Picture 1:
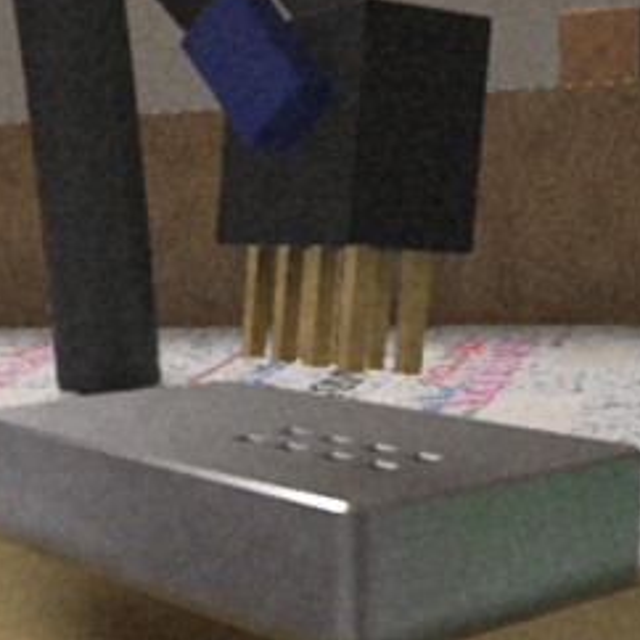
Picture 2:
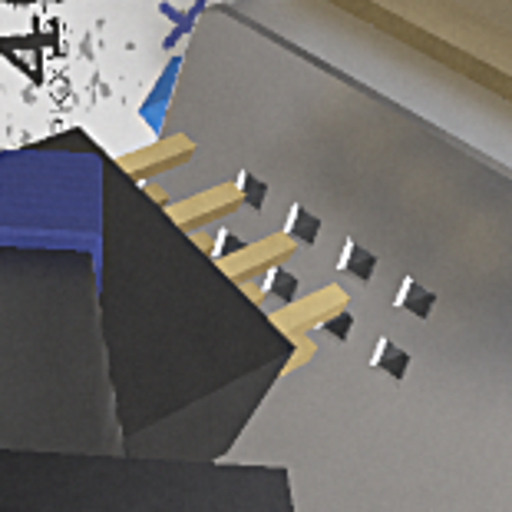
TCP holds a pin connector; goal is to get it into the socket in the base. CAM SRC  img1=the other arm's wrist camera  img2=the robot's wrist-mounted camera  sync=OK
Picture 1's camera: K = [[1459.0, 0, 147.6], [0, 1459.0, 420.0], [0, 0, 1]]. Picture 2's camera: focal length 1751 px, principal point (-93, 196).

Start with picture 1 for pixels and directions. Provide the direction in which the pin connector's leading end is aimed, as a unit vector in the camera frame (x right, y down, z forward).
[-0.07, 0.99, 0.09]
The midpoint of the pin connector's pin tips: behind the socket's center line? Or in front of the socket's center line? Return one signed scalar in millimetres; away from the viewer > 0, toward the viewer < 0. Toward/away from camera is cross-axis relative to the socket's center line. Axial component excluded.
-6
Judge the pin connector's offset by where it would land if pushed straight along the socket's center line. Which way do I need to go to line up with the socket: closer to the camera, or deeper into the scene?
Deeper into the scene.
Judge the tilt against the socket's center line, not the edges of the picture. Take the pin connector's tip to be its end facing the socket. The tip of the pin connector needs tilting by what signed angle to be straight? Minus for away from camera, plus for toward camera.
-5°
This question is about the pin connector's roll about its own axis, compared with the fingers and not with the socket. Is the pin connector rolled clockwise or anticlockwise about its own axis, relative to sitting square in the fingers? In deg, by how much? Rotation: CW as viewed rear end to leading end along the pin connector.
Clockwise, 24°
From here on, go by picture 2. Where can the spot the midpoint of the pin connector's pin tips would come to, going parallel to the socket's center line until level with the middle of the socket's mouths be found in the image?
(307, 226)
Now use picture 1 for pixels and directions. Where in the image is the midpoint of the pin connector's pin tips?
(326, 365)
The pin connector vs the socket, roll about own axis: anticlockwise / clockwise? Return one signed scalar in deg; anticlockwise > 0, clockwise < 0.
-14
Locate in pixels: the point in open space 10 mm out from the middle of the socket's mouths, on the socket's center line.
(332, 371)
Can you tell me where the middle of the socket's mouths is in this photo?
(331, 447)
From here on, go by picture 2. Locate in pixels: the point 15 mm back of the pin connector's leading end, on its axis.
(152, 287)
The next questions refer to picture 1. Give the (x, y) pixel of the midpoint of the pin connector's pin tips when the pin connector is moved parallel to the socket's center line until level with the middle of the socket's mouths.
(325, 455)
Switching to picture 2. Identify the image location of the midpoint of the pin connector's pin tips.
(244, 245)
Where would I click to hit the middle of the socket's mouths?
(318, 274)
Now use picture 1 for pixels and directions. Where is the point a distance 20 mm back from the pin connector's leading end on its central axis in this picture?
(339, 205)
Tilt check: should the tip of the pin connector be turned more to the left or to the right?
right
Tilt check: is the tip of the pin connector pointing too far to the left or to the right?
left
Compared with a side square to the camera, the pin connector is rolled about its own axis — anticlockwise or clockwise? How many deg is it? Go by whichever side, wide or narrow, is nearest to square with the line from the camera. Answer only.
Anticlockwise, 31°
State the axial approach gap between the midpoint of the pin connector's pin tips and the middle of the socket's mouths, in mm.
11 mm
